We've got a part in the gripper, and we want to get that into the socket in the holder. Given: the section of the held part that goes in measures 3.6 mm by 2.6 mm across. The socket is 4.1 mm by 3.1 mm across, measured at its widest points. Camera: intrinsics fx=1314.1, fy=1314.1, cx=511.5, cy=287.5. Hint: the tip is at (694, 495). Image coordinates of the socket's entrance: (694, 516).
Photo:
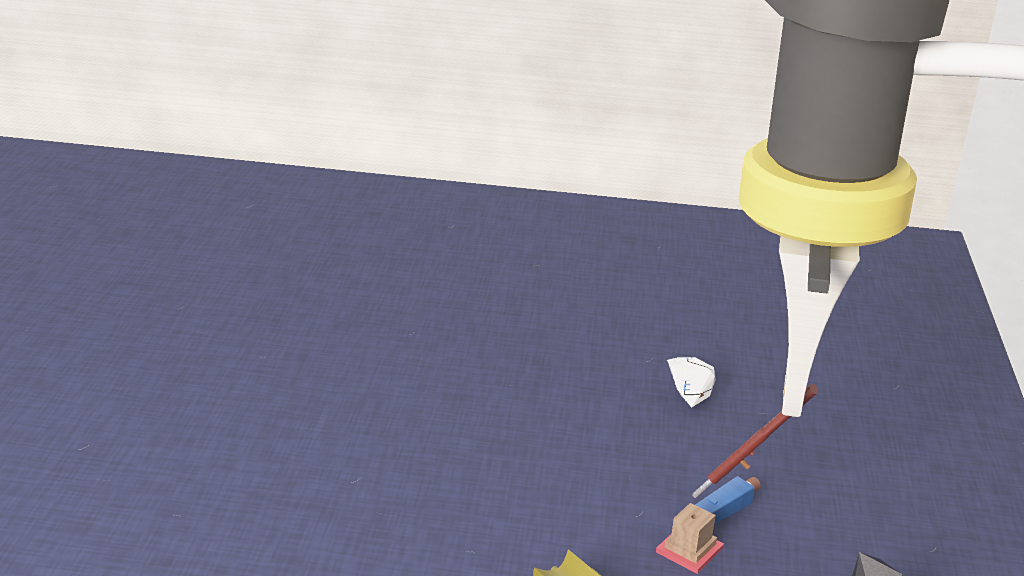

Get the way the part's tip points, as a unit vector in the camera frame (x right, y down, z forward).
[-0.59, 0.66, 0.47]

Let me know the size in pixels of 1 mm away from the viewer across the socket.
1.2

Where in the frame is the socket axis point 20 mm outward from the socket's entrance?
(699, 485)

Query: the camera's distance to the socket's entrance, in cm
68.5 cm

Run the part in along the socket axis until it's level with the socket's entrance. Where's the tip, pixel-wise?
(691, 514)

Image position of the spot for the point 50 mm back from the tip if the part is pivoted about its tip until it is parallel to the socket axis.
(706, 414)

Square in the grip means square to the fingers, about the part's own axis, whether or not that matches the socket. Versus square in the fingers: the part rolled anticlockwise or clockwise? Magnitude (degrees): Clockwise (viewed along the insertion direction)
Can't tell exactly from this view: probably between 25° clockwise and 28° anticlockwise. I'd look again from closer, or from another side.

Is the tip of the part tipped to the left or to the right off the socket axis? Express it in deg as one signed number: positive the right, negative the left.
-34

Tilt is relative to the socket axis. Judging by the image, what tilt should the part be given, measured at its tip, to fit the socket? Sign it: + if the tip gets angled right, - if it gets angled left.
34°

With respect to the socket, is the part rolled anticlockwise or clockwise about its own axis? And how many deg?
Hard to tell from this view: somewhere between 8° clockwise and 45° anticlockwise. A closer look or another angle would help.

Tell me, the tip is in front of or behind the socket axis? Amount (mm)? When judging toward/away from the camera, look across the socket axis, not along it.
behind, 1 mm

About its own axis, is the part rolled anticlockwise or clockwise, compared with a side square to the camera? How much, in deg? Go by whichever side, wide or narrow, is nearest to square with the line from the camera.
Hard to tell from this view: somewhere between 10° clockwise and 42° anticlockwise. A closer look or another angle would help.

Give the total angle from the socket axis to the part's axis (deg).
34°
